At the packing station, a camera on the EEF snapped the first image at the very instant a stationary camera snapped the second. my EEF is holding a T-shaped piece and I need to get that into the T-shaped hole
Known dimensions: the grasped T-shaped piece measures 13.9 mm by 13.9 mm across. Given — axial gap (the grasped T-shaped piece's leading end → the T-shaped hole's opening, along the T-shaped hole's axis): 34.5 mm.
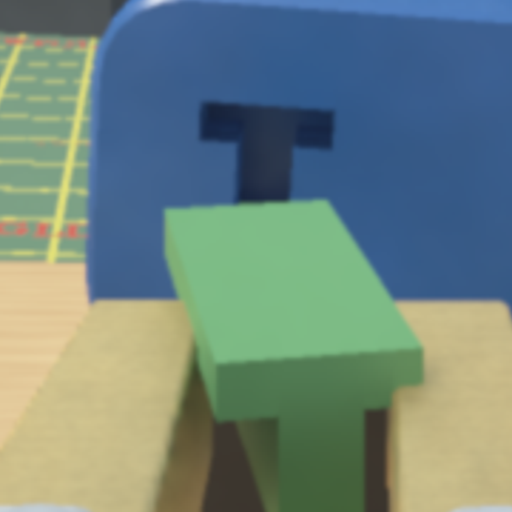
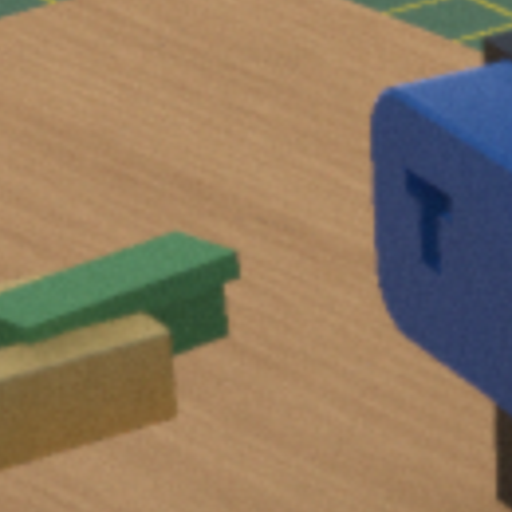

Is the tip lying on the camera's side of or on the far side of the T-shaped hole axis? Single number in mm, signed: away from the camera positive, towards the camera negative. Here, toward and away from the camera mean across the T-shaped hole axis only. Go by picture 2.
-0.3
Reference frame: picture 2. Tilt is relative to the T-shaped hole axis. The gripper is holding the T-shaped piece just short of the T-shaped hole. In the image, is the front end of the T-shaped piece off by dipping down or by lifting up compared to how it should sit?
up
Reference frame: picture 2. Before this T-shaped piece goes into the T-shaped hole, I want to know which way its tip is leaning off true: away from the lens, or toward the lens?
Away from the lens
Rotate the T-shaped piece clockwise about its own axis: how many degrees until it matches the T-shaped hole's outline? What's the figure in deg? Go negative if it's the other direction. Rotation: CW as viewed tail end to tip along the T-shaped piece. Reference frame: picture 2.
4
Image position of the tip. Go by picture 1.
(247, 282)
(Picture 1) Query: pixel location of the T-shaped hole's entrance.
(263, 171)
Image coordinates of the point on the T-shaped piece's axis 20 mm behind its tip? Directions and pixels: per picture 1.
(285, 371)
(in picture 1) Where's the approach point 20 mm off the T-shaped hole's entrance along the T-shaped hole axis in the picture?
(251, 226)
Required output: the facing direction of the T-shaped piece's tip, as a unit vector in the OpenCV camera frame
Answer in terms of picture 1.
[-0.20, -0.26, 0.95]
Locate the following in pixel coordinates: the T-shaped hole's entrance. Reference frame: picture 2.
(429, 225)
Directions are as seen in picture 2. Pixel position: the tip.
(212, 286)
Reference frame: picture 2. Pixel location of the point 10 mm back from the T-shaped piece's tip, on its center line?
(153, 307)
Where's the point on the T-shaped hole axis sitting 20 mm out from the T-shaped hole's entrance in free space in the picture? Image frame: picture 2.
(304, 256)
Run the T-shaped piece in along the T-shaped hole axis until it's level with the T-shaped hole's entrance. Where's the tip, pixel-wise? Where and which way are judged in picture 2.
(431, 230)
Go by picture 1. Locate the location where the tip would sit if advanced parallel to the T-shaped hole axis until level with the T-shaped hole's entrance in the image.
(269, 177)
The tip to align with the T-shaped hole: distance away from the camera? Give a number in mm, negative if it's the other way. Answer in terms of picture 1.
-0.5
